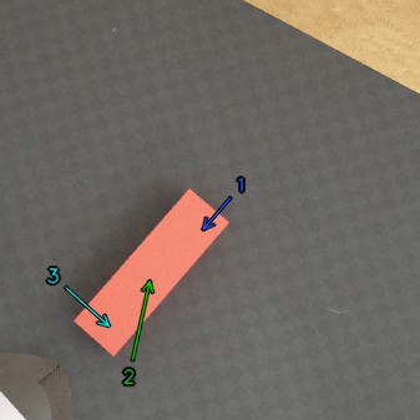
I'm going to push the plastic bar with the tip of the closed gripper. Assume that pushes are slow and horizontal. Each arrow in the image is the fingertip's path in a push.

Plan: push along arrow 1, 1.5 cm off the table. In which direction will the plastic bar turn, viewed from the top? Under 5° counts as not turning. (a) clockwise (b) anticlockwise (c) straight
c
